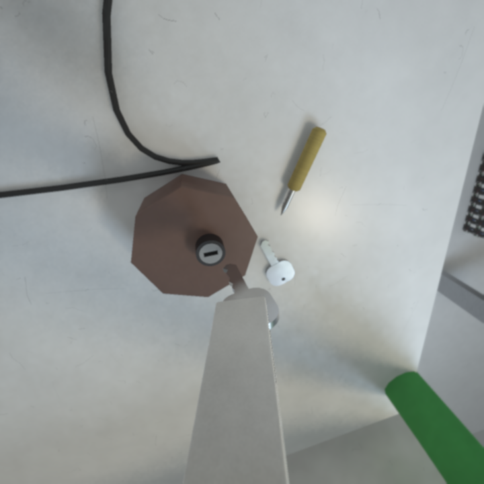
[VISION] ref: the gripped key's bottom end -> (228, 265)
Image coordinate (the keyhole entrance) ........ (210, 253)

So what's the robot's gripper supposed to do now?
Tilt the gripped key's rear end 5° to the left, pivoting on its tip. Move the gripped key 9 mm to the left and 5 mm toward the viewer. Then push it straight in.
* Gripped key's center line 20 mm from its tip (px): (237, 284)
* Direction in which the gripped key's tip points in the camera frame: [-0.29, -0.42, 0.86]
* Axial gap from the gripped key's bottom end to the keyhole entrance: 11 mm
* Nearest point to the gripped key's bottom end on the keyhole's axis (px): (212, 262)
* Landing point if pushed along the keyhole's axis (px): (226, 257)
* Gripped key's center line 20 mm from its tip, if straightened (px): (234, 285)
